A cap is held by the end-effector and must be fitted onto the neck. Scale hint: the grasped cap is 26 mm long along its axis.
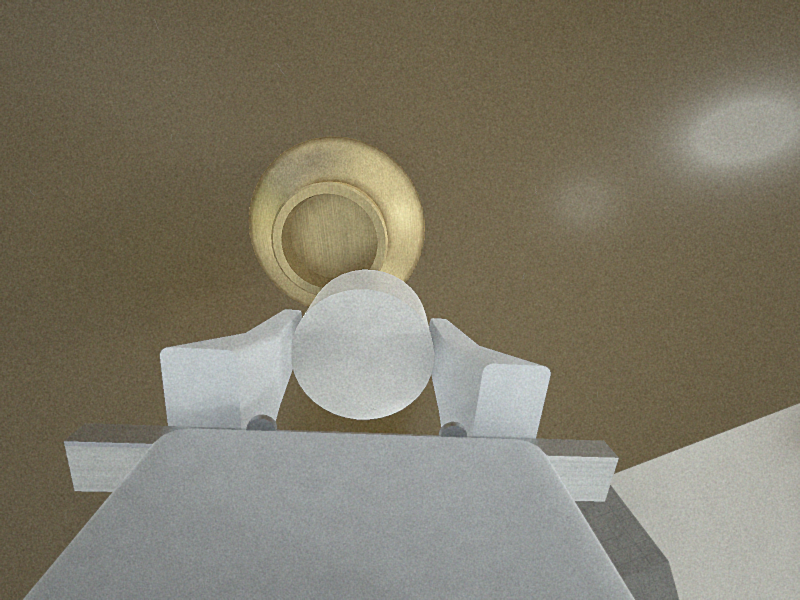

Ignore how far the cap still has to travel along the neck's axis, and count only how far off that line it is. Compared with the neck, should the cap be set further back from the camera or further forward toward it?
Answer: Further forward
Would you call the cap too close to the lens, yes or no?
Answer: No
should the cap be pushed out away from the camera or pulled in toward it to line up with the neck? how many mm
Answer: pulled in toward the camera, 27 mm
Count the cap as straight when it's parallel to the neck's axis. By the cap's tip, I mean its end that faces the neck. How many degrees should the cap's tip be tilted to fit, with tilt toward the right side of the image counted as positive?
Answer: -2.2°
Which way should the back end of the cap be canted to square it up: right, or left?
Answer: It should be canted right.
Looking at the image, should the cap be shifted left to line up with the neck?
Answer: Yes
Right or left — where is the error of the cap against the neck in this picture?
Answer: Right
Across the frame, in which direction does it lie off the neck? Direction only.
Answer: right
